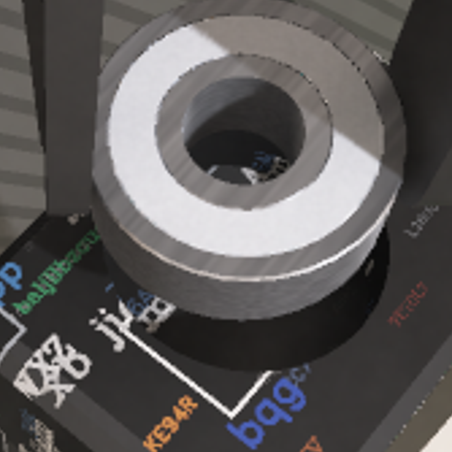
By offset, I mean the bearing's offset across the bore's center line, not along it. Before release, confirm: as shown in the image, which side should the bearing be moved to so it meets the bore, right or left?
Right
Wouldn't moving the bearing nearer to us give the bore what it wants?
Yes
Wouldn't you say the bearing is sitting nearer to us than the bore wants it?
No
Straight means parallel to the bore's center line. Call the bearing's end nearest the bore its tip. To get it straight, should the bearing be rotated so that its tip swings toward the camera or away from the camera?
Toward the camera
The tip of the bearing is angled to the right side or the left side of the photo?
It is angled to the right side.
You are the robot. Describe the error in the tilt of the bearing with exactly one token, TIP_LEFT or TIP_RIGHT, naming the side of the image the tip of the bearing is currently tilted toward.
TIP_RIGHT
